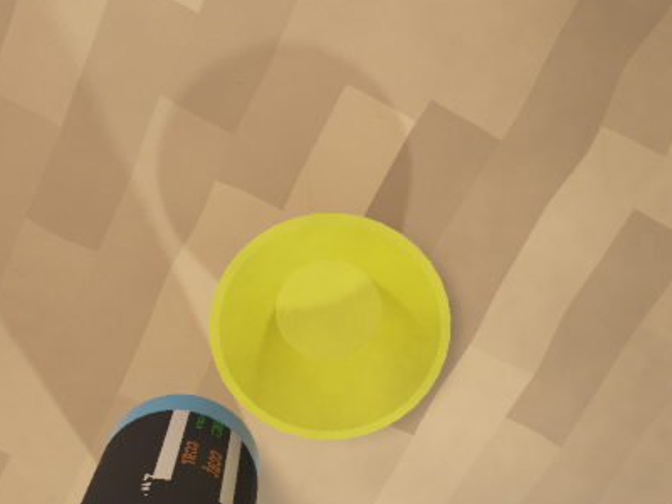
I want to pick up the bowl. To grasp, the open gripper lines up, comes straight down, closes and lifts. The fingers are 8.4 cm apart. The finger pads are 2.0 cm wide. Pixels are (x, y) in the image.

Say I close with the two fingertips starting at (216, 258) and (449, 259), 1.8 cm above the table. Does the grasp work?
Yes
